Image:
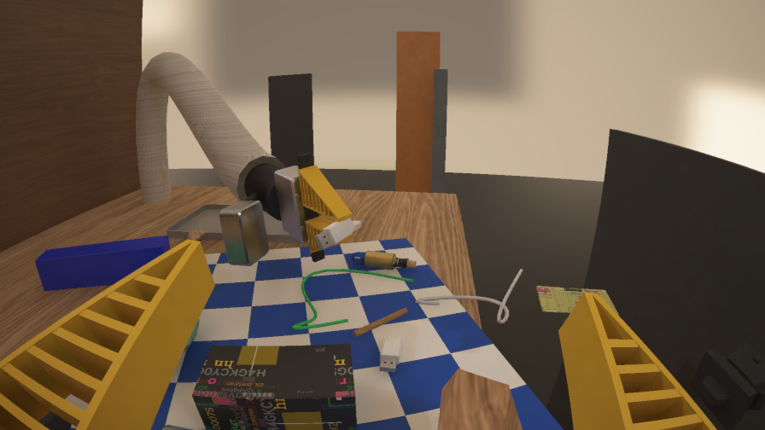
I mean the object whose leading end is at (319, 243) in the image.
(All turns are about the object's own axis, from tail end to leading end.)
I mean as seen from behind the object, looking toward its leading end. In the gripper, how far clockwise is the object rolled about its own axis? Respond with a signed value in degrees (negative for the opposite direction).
21
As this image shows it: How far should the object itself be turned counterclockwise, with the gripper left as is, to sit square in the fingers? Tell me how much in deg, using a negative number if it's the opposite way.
-21
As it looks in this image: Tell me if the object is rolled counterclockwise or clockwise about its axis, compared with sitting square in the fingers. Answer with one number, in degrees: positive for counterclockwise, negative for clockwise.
21
